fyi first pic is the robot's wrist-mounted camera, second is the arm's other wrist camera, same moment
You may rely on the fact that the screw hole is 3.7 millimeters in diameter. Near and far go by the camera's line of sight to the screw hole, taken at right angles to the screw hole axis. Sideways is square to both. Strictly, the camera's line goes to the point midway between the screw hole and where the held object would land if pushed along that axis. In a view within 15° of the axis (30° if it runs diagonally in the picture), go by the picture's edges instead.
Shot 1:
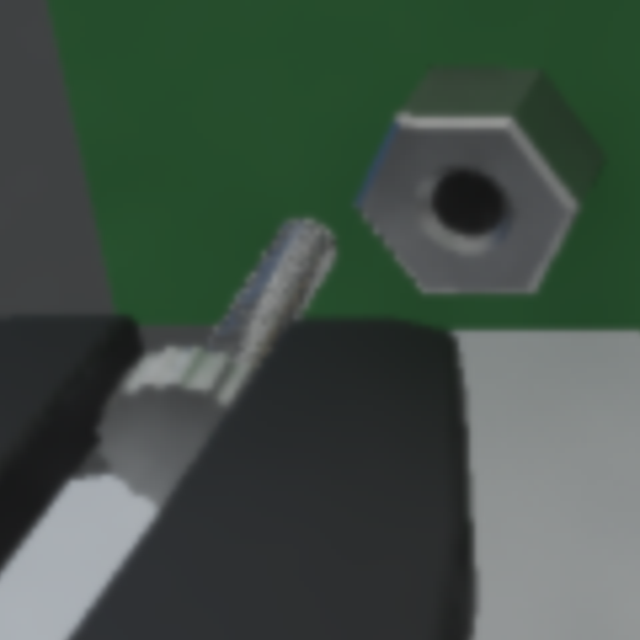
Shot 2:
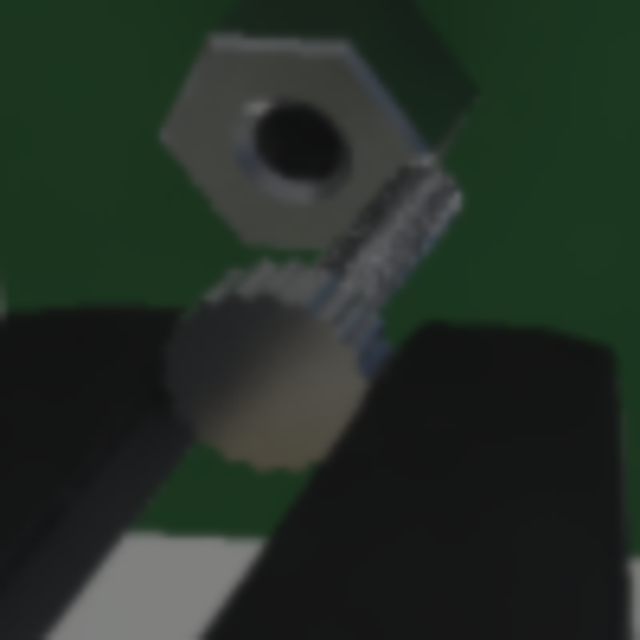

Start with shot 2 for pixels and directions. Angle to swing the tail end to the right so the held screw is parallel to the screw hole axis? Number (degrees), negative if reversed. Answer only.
3
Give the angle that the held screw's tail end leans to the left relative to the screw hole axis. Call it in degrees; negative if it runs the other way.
3
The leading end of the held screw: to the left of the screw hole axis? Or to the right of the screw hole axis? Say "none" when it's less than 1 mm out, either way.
Right
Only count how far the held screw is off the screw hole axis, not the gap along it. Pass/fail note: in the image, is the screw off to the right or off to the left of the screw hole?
Off to the right
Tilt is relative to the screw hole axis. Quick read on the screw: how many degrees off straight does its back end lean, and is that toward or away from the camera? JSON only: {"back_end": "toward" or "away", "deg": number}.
{"back_end": "toward", "deg": 4}
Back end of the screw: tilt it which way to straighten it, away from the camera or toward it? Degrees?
Away from the camera, 4°
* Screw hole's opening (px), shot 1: [464, 209]
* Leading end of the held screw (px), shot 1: [307, 243]
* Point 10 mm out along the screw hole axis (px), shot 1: [406, 303]
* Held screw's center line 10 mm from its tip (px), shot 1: [238, 357]
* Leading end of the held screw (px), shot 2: [426, 194]
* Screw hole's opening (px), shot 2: [292, 150]
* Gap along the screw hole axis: 0.0035 m
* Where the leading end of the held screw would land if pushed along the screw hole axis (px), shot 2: [454, 155]
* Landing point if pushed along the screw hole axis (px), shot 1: [331, 211]
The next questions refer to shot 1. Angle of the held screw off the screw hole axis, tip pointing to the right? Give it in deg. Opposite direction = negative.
-3
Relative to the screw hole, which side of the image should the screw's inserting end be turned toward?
Right
